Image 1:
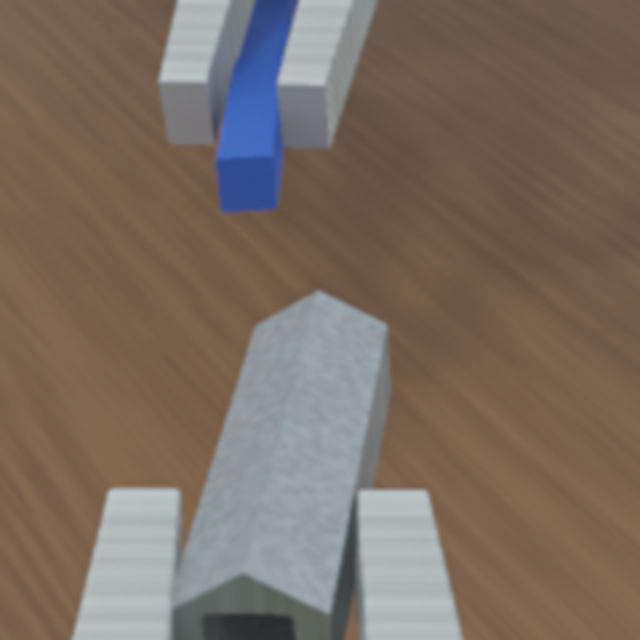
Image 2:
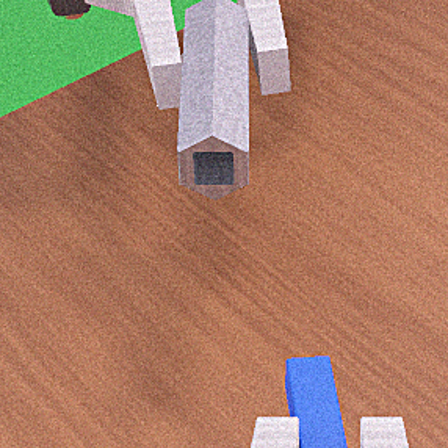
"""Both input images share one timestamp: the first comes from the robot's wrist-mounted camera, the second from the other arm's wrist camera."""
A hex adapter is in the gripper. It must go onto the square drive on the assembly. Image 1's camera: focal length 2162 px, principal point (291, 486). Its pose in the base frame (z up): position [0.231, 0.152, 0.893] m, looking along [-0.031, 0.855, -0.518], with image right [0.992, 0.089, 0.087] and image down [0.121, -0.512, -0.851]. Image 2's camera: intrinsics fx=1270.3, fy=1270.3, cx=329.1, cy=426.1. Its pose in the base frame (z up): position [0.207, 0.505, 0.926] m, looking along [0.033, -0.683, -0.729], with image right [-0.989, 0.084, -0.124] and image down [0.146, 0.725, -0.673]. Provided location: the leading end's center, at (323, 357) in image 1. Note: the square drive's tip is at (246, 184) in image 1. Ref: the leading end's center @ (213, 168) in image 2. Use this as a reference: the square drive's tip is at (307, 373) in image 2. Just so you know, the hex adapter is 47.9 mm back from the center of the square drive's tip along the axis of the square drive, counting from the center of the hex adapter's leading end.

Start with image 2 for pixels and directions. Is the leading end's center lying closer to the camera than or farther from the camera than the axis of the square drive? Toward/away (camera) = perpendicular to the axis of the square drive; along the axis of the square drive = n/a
closer
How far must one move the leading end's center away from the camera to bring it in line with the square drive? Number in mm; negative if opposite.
3.3
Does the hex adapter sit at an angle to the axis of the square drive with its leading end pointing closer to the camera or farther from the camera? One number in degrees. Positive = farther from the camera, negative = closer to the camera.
-1
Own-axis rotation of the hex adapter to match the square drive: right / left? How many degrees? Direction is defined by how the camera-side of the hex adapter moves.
0°
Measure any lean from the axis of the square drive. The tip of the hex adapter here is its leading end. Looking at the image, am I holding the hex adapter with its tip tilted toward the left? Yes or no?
Yes
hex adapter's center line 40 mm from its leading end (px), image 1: (263, 601)
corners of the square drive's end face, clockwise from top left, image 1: (215, 158), (272, 155), (277, 209), (220, 212)
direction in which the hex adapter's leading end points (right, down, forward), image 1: [0.13, -0.51, 0.85]
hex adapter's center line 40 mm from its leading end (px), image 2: (216, 43)
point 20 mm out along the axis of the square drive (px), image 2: (291, 283)
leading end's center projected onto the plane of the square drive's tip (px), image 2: (238, 366)
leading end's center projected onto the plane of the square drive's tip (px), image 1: (334, 160)
